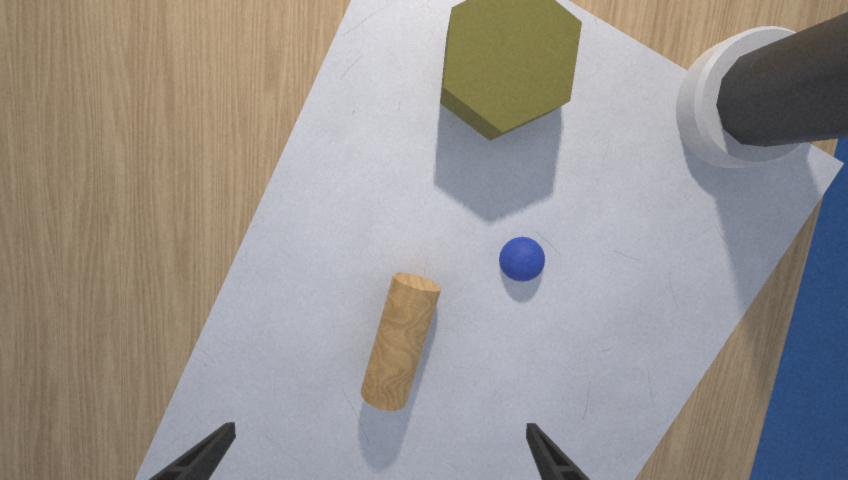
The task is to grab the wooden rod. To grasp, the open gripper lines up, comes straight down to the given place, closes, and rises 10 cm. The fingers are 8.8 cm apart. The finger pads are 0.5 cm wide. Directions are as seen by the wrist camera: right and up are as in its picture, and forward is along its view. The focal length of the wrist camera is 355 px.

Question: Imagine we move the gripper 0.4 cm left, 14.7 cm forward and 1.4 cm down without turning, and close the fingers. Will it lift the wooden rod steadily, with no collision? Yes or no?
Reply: Yes

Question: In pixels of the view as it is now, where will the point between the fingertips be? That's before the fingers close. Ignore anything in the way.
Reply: [400, 340]

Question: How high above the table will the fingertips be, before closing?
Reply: 2.0 cm

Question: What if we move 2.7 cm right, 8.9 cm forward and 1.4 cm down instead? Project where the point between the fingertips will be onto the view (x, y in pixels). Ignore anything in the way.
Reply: [450, 369]

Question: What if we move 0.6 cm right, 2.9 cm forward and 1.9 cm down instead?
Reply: [406, 438]

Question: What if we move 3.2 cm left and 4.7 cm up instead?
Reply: [276, 275]

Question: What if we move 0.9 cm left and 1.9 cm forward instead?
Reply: [363, 400]

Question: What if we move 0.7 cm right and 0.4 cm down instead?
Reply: [405, 442]

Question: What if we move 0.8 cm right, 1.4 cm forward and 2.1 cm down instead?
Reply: [409, 470]

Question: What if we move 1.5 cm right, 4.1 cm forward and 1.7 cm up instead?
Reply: [428, 337]
